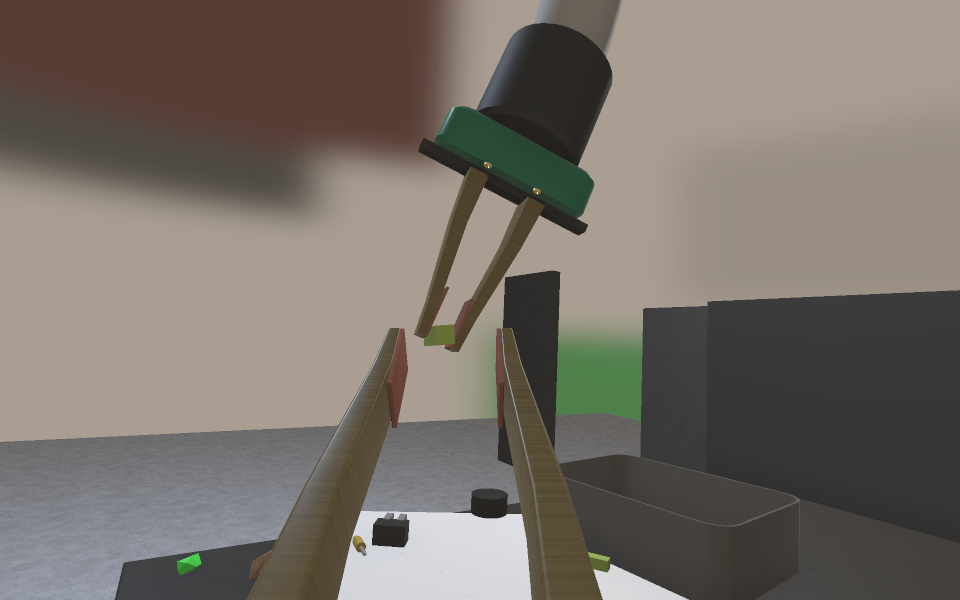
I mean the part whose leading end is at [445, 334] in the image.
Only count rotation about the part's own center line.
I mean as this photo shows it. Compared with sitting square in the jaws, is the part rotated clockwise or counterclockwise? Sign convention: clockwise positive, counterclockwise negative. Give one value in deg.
-28.7
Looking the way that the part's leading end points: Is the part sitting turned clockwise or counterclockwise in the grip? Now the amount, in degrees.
Clockwise, 28.7 degrees
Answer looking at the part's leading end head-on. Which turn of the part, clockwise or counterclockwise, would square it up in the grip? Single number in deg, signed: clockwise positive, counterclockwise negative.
+28.7
